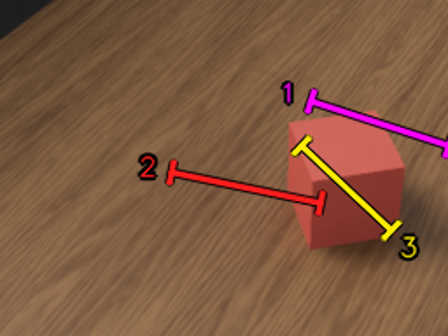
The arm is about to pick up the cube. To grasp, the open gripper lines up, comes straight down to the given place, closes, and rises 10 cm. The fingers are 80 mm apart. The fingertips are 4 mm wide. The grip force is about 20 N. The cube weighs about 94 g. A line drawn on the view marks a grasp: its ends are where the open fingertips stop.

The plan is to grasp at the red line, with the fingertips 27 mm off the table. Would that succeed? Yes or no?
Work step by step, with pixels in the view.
Open fingertips: (171, 172) and (320, 203)
Way in: a finger hits the cube at (325, 171).
Answer: No
